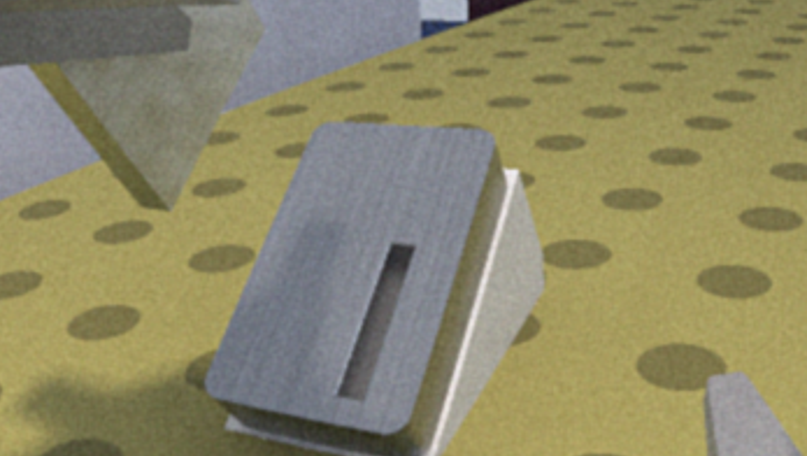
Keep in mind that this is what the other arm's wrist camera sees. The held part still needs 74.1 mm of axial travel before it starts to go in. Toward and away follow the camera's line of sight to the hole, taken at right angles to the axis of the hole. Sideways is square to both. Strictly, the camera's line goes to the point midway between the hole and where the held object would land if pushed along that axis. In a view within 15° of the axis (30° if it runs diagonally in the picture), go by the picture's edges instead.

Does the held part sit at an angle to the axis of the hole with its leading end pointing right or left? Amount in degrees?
right, 1 deg
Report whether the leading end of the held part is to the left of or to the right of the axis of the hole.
left
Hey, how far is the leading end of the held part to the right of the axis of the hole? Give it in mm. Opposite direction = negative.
-7.0
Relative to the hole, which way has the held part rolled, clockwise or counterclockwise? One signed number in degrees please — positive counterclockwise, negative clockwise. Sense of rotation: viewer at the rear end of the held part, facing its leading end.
0
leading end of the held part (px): [206, 114]
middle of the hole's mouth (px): [376, 318]
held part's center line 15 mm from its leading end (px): [167, 54]
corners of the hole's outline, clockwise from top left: [390, 243], [415, 245], [362, 400], [335, 395]
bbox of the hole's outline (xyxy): [335, 243, 415, 400]
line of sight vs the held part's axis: 51 deg
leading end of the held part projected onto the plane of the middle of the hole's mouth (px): [345, 325]
